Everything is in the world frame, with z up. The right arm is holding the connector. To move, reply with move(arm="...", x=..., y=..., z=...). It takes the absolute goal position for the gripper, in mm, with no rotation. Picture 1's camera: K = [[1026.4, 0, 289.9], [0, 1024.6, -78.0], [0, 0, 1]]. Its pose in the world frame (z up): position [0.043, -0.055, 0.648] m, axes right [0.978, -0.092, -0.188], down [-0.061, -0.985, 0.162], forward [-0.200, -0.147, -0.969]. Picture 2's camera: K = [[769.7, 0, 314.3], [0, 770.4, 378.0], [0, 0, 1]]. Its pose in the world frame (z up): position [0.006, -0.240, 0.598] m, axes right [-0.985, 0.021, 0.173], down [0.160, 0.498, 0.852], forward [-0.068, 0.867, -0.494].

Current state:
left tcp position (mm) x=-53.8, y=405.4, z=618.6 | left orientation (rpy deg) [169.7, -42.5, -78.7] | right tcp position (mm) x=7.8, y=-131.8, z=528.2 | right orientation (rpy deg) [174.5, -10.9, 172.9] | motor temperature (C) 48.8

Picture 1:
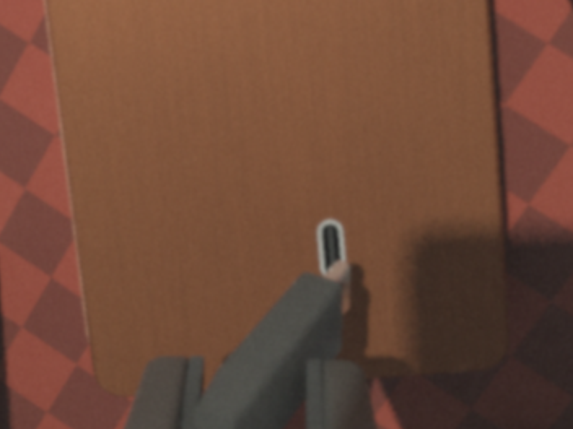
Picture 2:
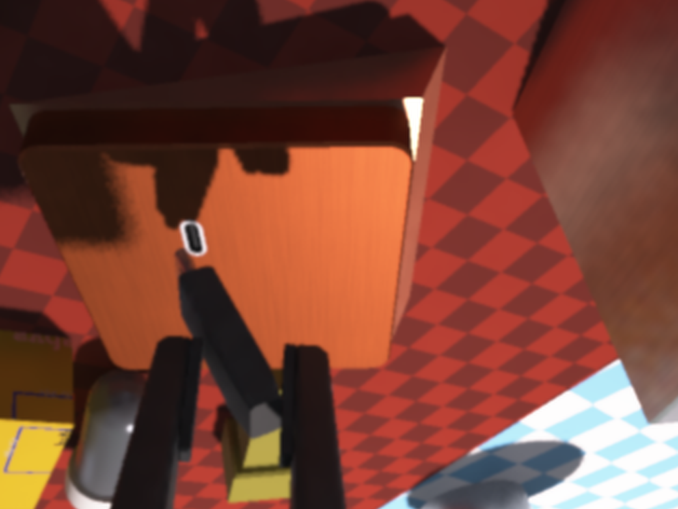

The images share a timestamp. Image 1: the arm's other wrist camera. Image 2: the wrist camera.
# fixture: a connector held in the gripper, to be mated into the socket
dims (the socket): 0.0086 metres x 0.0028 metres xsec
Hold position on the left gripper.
move(arm="left", x=-53.8, y=405.4, z=618.6)
